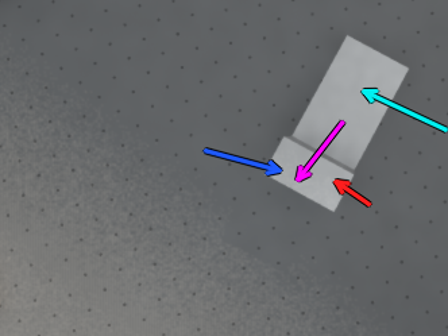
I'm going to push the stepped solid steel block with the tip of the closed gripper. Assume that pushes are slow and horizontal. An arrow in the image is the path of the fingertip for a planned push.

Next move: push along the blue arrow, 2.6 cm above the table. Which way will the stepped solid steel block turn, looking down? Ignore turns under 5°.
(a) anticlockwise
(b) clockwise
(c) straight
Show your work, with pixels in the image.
The push goes from (205, 150) to (279, 170).
In the image, it goes mostly right.
The center of mass is at (328, 142).
The push's line passes below the center of mass.
Pushing right, below the center of mass, turns it counterclockwise.
Answer: a
